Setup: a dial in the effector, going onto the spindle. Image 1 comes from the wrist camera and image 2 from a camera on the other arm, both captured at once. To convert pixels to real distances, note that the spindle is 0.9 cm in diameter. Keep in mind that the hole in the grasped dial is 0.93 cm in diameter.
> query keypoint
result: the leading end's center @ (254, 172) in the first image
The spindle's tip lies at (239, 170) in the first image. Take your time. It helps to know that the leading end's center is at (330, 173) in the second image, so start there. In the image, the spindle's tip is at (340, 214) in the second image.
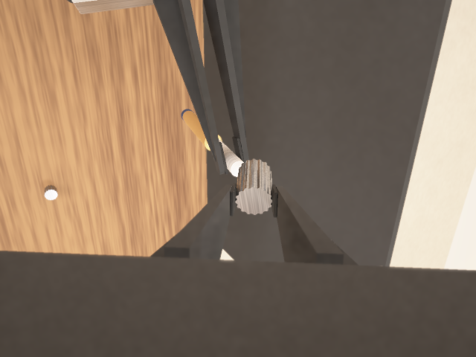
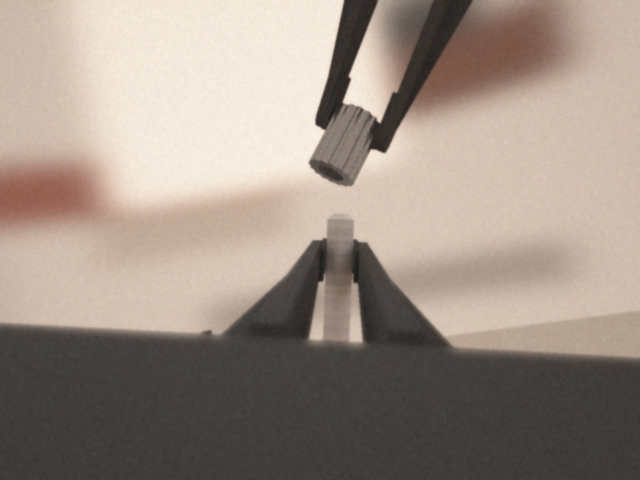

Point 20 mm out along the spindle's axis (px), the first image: (253, 184)
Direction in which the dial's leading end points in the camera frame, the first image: [0.06, -0.62, 0.79]
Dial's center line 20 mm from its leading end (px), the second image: (357, 122)
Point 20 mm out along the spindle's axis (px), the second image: (343, 153)
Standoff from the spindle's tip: 12.9 mm
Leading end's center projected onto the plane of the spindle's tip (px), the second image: (329, 213)
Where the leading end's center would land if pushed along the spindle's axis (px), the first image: (245, 164)
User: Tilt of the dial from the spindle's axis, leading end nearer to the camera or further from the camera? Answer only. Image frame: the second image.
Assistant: Nearer
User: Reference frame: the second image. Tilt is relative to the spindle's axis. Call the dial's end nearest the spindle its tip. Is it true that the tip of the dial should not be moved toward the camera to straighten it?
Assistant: Yes
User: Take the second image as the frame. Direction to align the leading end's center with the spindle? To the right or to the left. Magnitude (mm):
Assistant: Right, 3.8 mm
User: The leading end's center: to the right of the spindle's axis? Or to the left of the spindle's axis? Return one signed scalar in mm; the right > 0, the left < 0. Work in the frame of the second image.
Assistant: -3.8
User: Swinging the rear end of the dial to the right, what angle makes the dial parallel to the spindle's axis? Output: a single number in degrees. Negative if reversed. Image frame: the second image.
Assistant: -24
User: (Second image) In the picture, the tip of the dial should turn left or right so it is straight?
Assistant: right
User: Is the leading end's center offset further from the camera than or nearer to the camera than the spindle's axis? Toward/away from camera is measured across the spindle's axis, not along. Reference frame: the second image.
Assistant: Nearer
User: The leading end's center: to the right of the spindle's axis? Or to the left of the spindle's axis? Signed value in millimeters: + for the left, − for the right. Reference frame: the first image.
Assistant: -3.4
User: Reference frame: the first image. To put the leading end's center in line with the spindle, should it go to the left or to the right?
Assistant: Left
